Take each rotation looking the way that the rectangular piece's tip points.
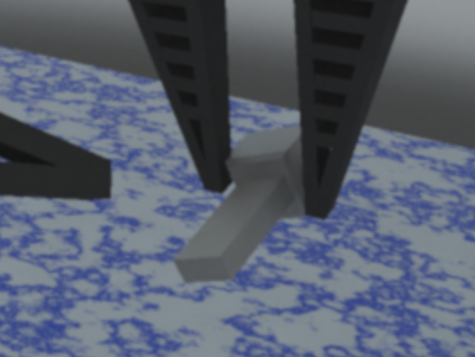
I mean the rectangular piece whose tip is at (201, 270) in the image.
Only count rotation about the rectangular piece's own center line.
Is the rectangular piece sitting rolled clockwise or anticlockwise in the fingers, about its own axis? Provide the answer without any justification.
Clockwise
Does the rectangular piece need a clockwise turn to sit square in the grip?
No
